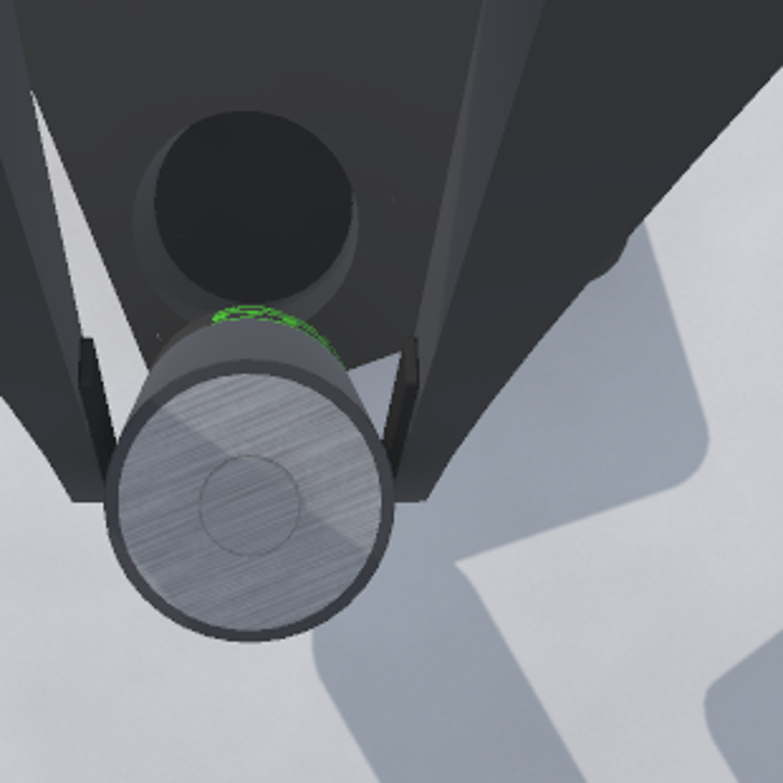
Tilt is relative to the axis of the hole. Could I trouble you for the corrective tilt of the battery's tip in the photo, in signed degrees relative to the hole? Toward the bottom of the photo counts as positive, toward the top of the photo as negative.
-5°
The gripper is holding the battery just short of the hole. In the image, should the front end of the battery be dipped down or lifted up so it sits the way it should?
up
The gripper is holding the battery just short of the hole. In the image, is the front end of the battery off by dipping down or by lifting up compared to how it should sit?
down
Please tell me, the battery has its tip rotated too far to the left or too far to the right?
Too far to the left.
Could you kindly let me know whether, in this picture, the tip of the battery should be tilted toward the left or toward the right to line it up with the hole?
The tip should be tilted toward the right.
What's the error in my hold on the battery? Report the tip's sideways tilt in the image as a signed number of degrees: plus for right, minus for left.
-3°
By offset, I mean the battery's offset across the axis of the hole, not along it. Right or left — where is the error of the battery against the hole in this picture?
Right
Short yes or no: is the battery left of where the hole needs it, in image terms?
No
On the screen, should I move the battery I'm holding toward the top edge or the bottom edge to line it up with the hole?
top
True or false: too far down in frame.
True
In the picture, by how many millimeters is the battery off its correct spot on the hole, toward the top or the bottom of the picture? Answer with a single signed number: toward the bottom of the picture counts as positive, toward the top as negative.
+27.6 mm
